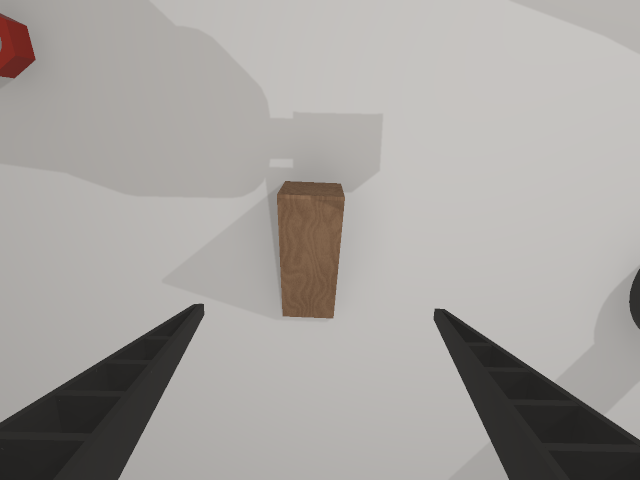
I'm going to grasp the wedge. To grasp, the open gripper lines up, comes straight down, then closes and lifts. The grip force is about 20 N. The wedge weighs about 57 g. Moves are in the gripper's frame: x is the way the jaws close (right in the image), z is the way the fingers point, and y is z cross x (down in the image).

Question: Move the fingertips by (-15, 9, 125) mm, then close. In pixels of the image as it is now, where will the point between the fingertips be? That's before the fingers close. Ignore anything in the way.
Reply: (298, 236)

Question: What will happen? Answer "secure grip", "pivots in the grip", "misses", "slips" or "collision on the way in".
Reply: secure grip
